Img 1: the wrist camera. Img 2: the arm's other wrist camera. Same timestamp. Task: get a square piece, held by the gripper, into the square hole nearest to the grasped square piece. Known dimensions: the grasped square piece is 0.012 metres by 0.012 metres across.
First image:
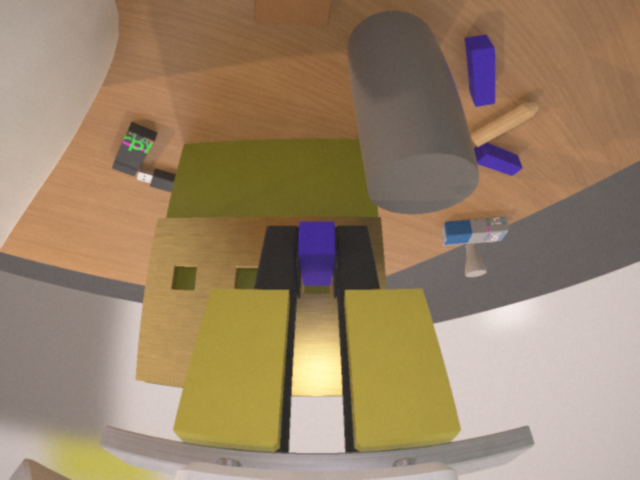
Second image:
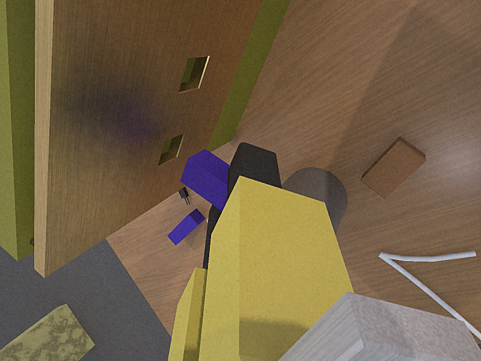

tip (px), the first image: (317, 272)
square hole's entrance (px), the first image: (317, 279)
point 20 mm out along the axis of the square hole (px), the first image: (316, 266)
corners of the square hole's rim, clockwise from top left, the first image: (304, 267), (329, 267), (330, 292), (303, 292)
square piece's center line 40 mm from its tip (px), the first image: (317, 237)
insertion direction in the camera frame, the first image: [0.00, 0.40, 0.92]
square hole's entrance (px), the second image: (171, 150)
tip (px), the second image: (192, 164)
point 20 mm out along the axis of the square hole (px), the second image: (209, 176)
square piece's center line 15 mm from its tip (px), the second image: (221, 184)
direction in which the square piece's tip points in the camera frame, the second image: [-0.81, -0.55, 0.21]
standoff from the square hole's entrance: 11 mm
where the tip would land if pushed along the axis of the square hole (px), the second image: (171, 150)
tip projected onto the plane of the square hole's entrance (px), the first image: (317, 279)
